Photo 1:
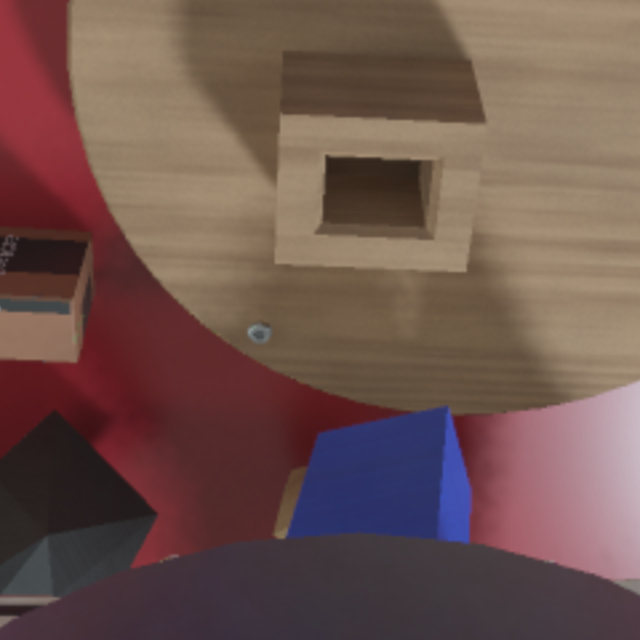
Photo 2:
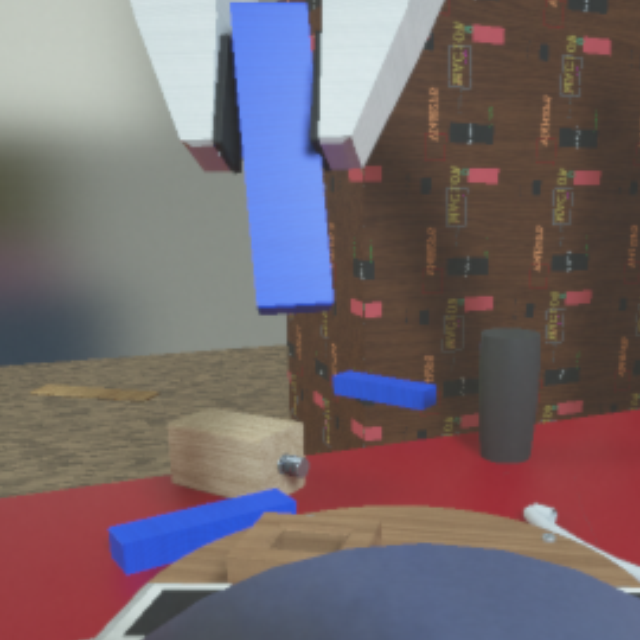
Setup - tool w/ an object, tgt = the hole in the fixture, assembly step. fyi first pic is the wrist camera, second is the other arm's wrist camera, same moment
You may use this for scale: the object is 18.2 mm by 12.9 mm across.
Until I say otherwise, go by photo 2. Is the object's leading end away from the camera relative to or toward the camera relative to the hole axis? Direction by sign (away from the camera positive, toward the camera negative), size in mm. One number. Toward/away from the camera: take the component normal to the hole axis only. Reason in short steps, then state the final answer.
Photo 2: tip at (295, 310), hole at (307, 537)
Photo 1: tip at (395, 460), hole at (377, 196)
Let g be the gap along the axis, d the offset away from photo 2's camera, and s the offset to the right in photo 2
s ≈ -1.3 mm
In photo 2 it looks 56.2 mm out along the axis: 0.9 g + 0.43 d = 56.2
In photo 1 it looks 36.1 mm out along the axis: 0.5 g - 0.86 d - 0.14 s = 36.1
Solving: g = 64.5 mm, d = -4.3 mm
So: -4.3
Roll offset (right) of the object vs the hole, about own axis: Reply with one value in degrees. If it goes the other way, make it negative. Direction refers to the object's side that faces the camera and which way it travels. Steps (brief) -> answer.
Across its tip, its midline runs from (259, 312) to (329, 307)
Matched to the hole, that would run from (262, 313) to (328, 306)
So it's rolled about 20° right
So: 20
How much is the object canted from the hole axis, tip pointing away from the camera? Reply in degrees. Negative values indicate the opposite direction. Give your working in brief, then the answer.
If it were straight, the object would be seen about 81° from end-on
It's seen about 98° from end-on
Its tail end leans 98 - 81 = 17° away from the camera, so its tip points toward the camera
So: -17
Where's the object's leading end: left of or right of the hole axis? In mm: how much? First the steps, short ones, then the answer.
Tip at (295, 310), hole at (307, 537)
Gap along the axis ≈ 64.4 mm
Pushed straight in, it lands at (303, 545)
Its miss has a component of 4.9 px left
Scale that way ≈ 3.67 px/mm
Offset = 4.9 / 3.67 = 1.3 mm
So: left, 1.3 mm
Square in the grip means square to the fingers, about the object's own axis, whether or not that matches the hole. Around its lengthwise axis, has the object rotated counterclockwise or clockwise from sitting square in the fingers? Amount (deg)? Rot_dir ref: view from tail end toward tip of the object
counterclockwise, 16°
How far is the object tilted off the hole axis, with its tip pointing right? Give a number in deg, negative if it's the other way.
3
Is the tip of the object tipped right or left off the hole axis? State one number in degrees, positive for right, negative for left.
3
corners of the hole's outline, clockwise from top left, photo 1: (325, 159), (434, 164), (426, 232), (321, 227)
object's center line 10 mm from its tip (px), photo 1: (389, 492)
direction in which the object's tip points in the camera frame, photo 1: [0.10, -0.35, 0.93]
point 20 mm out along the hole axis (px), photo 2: (305, 470)
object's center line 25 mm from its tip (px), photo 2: (286, 209)
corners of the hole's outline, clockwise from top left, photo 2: (282, 525), (346, 530), (334, 551), (266, 545)
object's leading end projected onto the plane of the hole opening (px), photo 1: (376, 220)
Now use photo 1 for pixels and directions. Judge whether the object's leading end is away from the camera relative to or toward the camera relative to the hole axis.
away
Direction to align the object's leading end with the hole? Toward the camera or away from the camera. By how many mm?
toward, 4.9 mm
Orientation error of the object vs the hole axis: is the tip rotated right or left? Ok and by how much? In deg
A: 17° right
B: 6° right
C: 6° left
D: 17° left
B
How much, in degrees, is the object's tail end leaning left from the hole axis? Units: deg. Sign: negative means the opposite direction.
6
